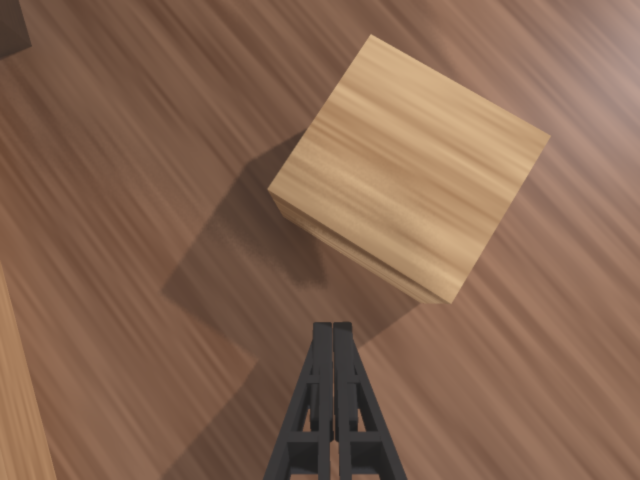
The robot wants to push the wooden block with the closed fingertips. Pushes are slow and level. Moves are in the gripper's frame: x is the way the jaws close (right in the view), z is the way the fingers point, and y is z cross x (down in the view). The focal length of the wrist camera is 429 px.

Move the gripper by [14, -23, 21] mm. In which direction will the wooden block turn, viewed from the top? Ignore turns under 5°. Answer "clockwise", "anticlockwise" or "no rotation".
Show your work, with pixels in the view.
The push goes from [332, 333] to [375, 234].
In the view, it goes mostly up.
The center of mass is at [398, 181]. Projected to the push's height, it's at [396, 185].
The push's line passes through the center of mass.
Pushing up, through the center of mass, slides it with almost no turn.
Answer: no rotation

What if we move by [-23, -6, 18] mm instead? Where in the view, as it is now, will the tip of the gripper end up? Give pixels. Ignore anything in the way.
[265, 281]
